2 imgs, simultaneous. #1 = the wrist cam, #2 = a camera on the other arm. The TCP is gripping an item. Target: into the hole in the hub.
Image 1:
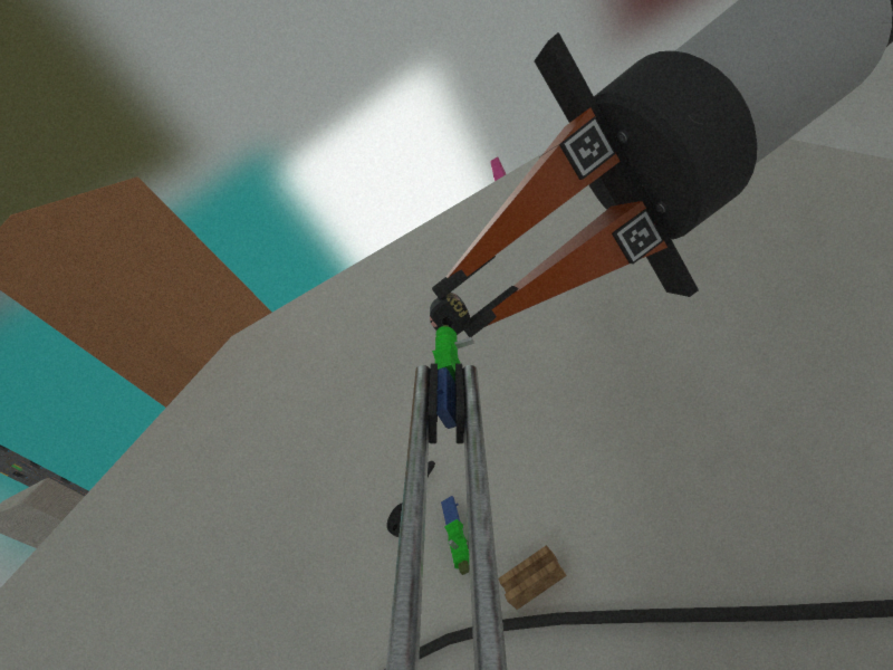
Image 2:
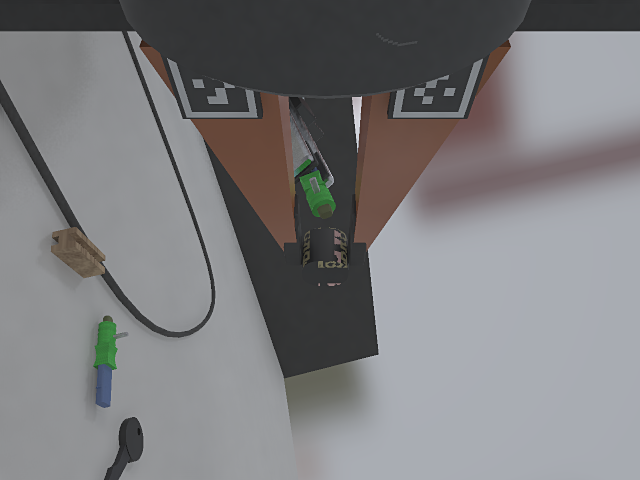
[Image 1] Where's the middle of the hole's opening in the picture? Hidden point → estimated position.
(447, 323)

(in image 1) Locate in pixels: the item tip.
(446, 329)

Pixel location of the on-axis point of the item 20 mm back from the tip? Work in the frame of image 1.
(446, 361)

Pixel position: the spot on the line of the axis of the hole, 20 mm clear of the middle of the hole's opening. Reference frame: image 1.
(450, 336)

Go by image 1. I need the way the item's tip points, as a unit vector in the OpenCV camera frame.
[0.00, -0.60, 0.80]

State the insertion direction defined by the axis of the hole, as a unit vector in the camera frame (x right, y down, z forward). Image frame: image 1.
[-0.05, -0.29, 0.96]

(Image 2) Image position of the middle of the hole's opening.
(322, 242)

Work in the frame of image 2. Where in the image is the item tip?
(326, 215)

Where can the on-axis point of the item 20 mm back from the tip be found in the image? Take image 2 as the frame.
(315, 189)

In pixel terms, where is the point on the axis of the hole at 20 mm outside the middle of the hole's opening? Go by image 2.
(322, 204)

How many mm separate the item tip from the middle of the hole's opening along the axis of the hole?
14.3 mm

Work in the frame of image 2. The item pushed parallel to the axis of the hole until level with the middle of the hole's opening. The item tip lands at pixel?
(326, 242)

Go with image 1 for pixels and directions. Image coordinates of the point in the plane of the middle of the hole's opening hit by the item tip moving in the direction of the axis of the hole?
(445, 320)

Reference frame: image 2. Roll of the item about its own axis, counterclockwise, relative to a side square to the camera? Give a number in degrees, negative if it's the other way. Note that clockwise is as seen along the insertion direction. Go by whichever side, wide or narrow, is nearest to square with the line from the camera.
4

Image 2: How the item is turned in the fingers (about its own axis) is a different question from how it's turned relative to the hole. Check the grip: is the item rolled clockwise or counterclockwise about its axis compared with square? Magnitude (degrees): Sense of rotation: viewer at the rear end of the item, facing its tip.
23 degrees counterclockwise

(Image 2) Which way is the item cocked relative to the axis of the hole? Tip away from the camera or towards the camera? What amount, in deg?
15 degrees towards

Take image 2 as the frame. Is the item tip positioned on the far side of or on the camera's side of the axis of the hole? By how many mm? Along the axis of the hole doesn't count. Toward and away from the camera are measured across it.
0.2 mm to the far side

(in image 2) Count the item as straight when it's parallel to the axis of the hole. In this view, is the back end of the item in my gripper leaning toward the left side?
Yes

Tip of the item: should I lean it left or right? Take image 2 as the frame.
Left.
